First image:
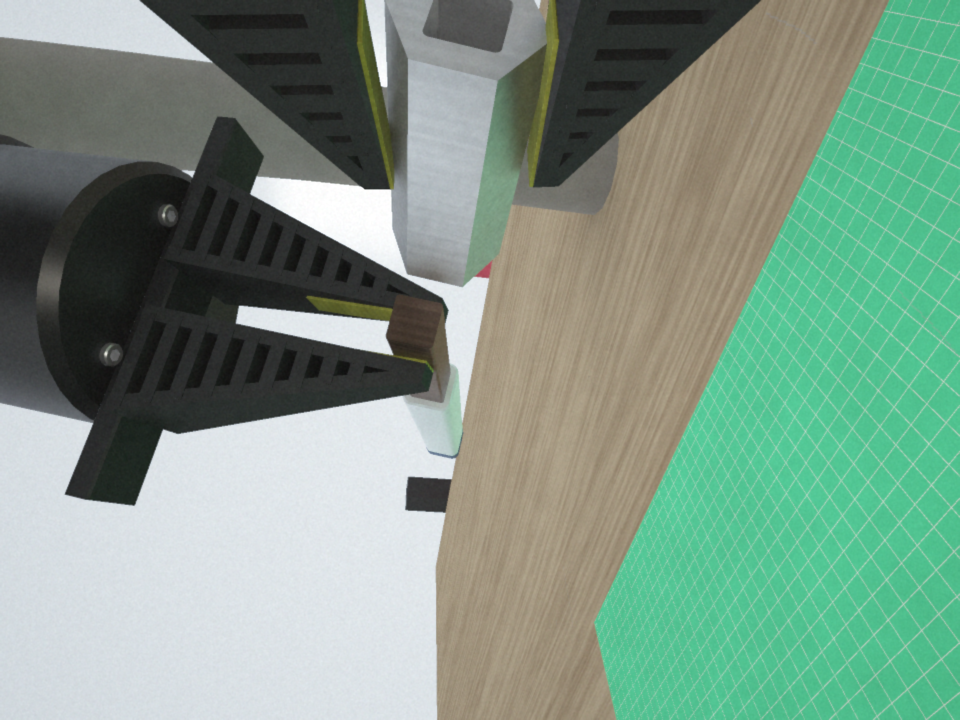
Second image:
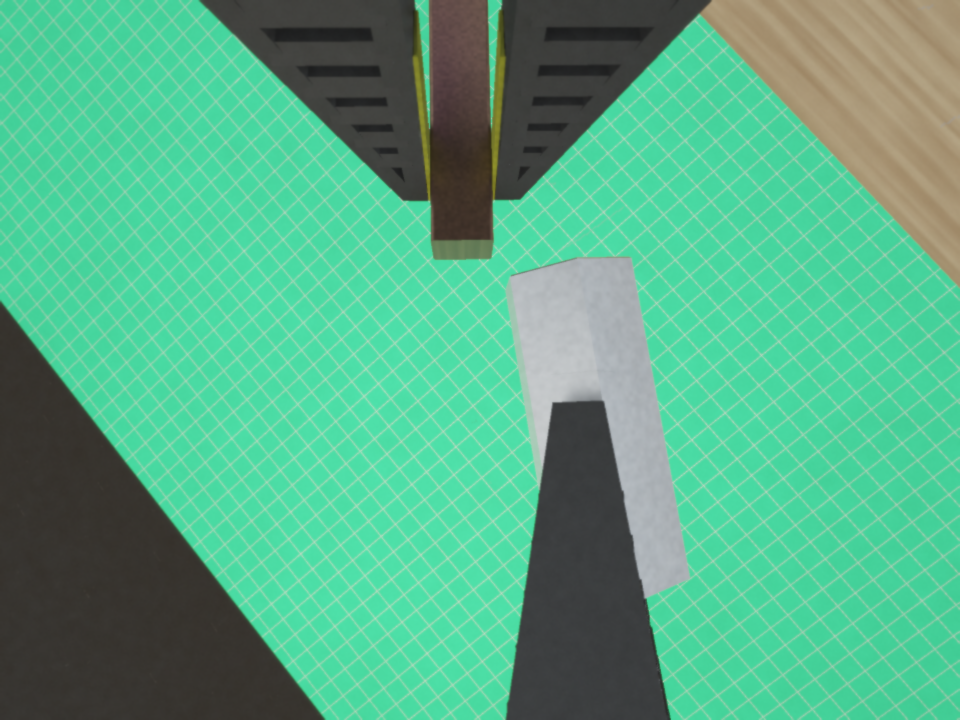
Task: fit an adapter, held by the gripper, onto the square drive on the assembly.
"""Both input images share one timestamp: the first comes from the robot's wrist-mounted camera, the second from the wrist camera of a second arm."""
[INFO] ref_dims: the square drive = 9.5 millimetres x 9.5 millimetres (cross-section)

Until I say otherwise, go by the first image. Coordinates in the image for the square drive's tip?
(414, 321)

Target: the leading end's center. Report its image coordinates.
(445, 242)

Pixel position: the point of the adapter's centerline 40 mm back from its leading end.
(463, 74)

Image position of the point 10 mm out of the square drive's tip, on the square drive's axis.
(409, 301)

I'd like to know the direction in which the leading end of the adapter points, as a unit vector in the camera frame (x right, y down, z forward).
[-0.11, 0.40, 0.91]

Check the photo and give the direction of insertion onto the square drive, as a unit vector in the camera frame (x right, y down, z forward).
[-0.02, 0.28, 0.96]

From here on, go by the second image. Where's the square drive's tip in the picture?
(462, 250)

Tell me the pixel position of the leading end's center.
(564, 273)

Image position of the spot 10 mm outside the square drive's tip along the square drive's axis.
(463, 313)

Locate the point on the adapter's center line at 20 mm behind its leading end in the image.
(586, 396)

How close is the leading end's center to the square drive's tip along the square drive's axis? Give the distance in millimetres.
3.1 mm

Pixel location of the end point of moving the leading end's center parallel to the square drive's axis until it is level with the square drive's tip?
(563, 254)

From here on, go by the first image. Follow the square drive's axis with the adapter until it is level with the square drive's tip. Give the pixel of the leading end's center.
(446, 249)

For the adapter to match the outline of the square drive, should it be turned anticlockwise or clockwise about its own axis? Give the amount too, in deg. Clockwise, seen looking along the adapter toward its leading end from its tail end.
0°

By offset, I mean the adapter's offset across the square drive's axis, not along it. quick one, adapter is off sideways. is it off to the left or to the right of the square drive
to the right

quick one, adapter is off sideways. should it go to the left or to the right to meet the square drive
to the left

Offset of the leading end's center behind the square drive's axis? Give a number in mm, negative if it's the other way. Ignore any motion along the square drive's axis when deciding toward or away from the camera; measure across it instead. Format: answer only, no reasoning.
+14.3

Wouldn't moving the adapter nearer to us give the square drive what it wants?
Yes

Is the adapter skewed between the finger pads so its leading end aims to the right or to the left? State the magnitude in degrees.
Left, 6°

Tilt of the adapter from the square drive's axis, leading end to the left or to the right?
Left

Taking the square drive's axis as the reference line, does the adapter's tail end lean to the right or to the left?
Right

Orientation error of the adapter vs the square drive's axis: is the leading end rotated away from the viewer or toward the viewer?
Toward

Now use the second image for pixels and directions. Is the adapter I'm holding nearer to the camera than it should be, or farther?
It's farther than it should be.

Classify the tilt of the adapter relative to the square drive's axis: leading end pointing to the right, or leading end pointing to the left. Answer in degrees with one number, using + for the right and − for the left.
-8

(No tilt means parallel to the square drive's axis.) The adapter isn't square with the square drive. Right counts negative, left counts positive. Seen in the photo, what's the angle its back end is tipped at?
-8°
